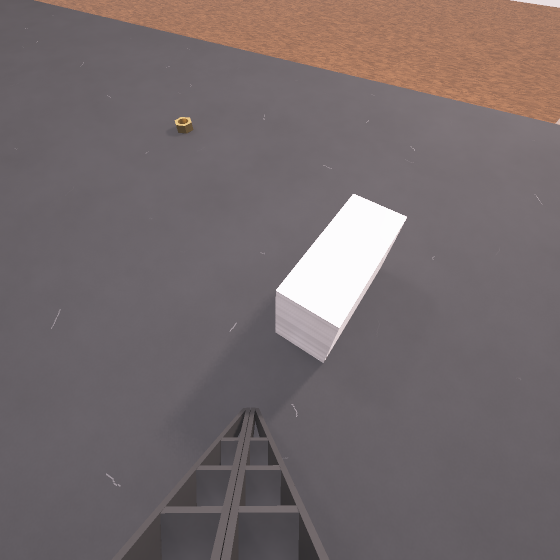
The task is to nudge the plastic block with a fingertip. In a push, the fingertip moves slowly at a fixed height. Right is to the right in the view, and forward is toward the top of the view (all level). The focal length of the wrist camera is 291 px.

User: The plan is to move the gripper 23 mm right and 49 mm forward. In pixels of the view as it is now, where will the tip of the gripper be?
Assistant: [302, 308]

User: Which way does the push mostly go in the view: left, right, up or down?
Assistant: up

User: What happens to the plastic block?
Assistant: It slides, and turns clockwise by about 5° (seen from above).
